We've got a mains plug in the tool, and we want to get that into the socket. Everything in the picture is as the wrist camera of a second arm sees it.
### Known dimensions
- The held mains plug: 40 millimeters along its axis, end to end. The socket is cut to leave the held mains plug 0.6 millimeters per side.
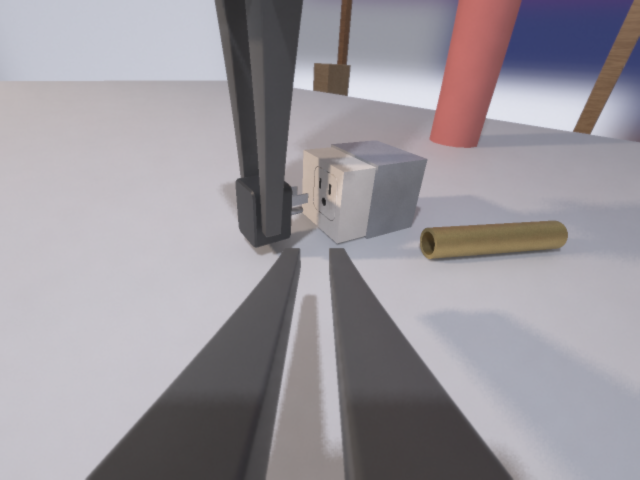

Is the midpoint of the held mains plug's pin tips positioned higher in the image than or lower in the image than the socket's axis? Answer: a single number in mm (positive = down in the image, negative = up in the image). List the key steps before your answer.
Tip at (302, 201), socket at (324, 193)
Gap along the axis ≈ 15.3 mm
Pushed straight in, it lands at (322, 197)
Its miss has a component of 3.5 px down in the image
Scale that way ≈ 1.49 px/mm
Offset = 3.5 / 1.49 = 2.3 mm
Final answer: 2.3

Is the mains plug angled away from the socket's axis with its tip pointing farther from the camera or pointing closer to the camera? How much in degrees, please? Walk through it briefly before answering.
Tip at (302, 201)
30 mm back along its center line: (260, 210)
If it were straight, that would be at (258, 208)
The difference has a component of 1.3 px closer to the camera
At about 0.48 px/mm, that's 1.3 / 0.48 = 2.7 mm
Its tail end leans asin(2.7 / 30) = 5° that way, so its tip points farther from the camera
Final answer: farther, 5°

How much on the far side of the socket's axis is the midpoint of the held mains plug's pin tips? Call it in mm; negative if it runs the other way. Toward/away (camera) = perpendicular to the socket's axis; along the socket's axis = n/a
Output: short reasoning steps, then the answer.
Tip at (302, 201), socket at (324, 193)
Gap along the axis ≈ 15.3 mm
Pushed straight in, it lands at (322, 197)
Its miss has a component of 3.0 px farther from the camera
Scale that way ≈ 0.72 px/mm
Offset = 3.0 / 0.72 = 4.2 mm
Final answer: 4.2

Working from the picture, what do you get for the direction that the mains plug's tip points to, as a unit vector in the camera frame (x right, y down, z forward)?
[0.81, -0.26, 0.52]
